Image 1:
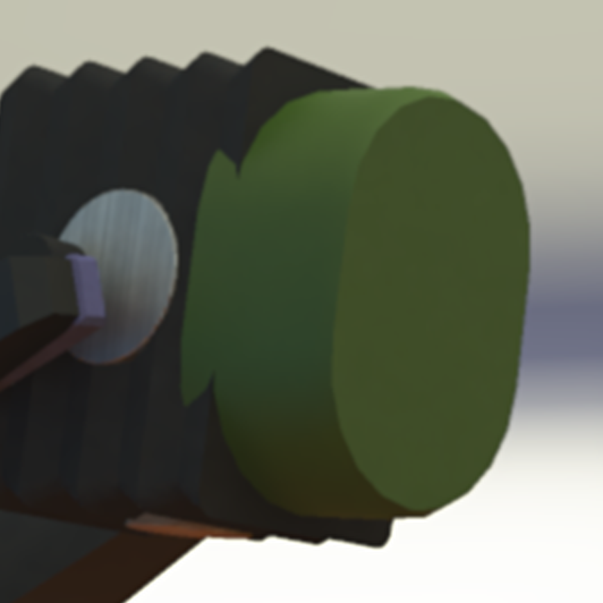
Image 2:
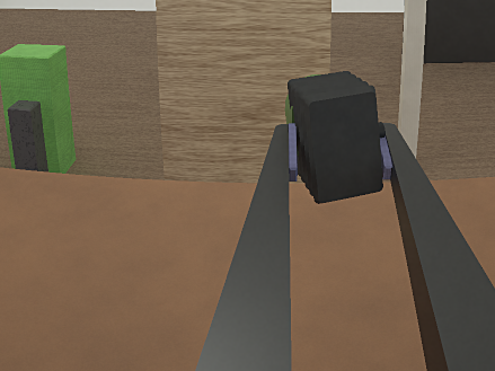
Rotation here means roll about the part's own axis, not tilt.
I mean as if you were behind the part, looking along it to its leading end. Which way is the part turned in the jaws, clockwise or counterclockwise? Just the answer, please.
counterclockwise
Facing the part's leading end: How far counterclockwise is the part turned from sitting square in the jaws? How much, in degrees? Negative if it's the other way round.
-6.6
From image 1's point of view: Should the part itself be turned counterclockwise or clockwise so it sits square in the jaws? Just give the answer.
counterclockwise
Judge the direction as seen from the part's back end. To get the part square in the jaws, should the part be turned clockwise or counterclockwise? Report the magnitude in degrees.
6.6° clockwise
